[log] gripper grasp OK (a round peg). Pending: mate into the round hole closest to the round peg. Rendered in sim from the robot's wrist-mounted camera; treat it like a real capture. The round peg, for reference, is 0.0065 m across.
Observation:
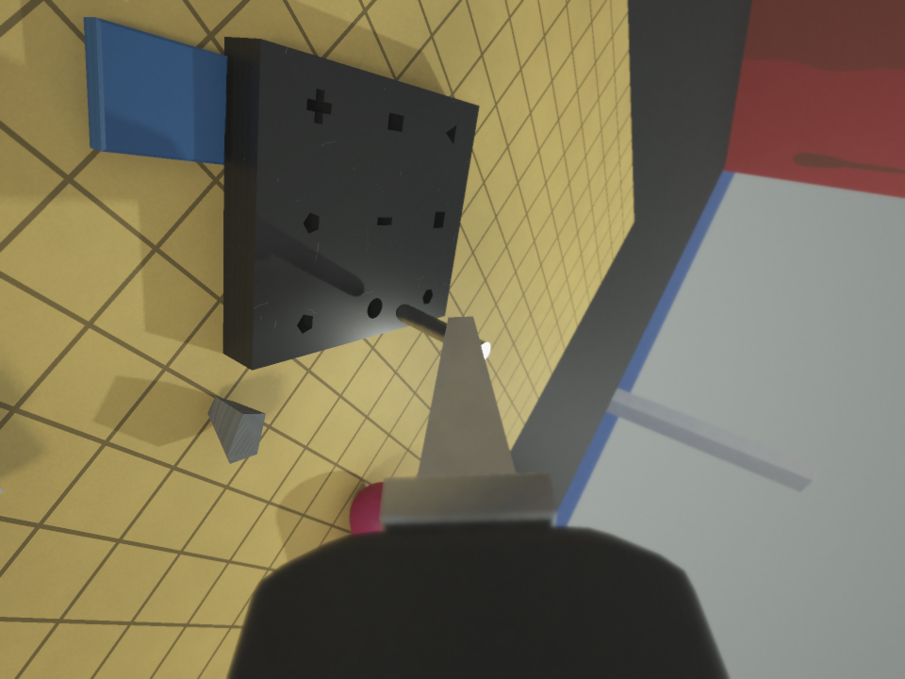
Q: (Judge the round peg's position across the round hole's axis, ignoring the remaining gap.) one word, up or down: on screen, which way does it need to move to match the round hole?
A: down

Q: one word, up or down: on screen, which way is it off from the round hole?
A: up

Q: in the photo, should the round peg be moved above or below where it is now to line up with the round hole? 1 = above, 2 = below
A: 2

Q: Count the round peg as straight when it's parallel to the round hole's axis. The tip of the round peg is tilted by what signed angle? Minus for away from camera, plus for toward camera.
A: -5.1°

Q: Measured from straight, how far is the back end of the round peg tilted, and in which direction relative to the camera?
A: 5.1°, toward the camera

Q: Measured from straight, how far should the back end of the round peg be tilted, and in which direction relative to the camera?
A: 5.1°, away from the camera

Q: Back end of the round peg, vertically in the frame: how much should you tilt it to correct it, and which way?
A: 3.6°, up

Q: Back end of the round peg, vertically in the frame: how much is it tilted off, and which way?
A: 3.6°, down

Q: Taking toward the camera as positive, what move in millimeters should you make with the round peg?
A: 3.3 mm

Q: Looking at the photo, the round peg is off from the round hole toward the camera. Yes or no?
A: No

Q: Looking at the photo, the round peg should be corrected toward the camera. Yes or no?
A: Yes
